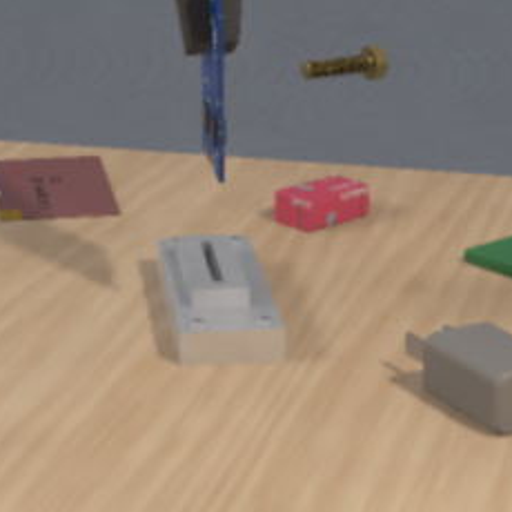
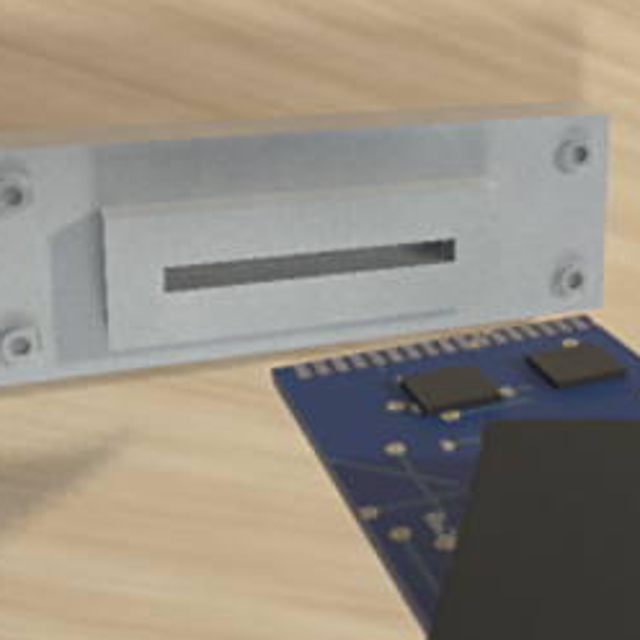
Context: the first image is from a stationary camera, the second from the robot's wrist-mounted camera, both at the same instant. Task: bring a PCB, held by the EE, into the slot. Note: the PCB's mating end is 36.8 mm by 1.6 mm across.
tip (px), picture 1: (213, 164)
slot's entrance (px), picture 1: (211, 260)
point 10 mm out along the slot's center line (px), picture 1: (211, 229)
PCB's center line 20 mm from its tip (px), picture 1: (212, 100)
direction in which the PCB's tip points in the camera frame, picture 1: [0.01, 0.94, 0.33]
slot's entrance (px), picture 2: (316, 264)
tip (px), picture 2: (436, 345)
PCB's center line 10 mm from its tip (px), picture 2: (469, 380)
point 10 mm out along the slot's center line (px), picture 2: (336, 288)
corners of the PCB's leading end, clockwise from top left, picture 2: (270, 367), (584, 313), (584, 326), (271, 381)
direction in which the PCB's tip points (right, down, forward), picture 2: [-0.44, -0.21, 0.87]
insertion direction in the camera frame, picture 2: [-0.42, -0.21, 0.88]
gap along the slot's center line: 32 mm
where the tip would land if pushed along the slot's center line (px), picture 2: (358, 259)
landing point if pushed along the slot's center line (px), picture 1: (213, 266)

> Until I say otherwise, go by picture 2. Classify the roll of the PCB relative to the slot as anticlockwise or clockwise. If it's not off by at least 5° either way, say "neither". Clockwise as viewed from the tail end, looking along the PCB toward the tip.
neither

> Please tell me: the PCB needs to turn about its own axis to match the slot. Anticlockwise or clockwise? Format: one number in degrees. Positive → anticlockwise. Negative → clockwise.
-1.8
